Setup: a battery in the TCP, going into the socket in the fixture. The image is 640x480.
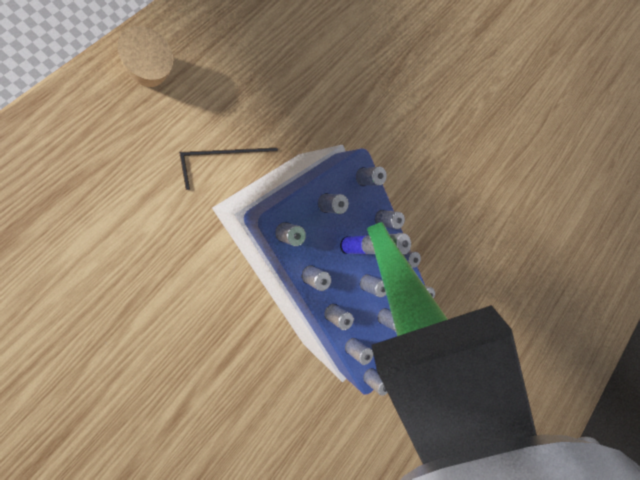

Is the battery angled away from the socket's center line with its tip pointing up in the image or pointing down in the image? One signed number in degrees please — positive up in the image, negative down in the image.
-10.5

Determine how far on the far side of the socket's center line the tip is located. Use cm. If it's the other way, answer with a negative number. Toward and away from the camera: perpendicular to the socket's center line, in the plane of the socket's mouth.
-0.11

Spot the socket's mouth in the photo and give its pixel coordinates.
(347, 245)

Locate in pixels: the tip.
(348, 245)

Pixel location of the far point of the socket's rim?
(354, 247)

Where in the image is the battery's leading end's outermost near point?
(342, 243)

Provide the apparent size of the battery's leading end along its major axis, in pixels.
16

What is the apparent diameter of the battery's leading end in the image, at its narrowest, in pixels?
13

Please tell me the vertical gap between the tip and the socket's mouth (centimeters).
0.23

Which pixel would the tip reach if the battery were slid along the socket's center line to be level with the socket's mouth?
(346, 244)

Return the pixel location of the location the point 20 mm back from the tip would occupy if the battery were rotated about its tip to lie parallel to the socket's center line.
(368, 250)
